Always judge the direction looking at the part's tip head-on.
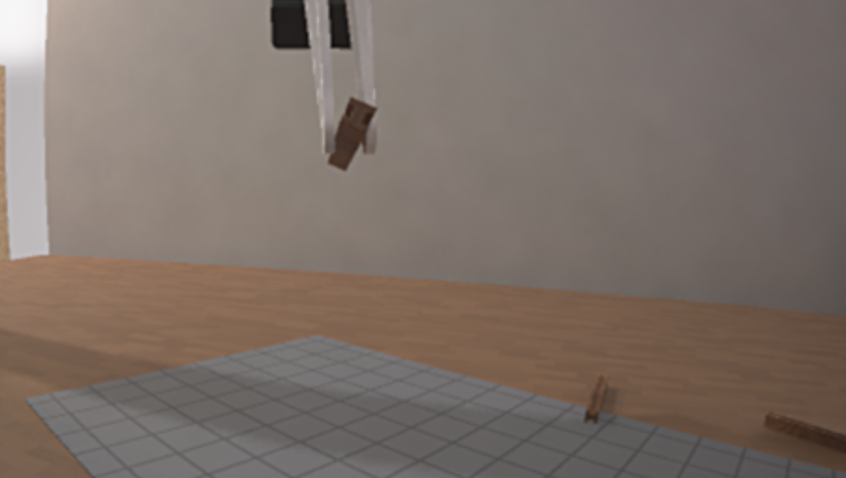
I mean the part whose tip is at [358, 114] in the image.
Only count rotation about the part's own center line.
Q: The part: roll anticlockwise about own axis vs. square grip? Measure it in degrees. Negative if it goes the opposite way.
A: -24
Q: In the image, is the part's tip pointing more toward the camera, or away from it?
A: Toward
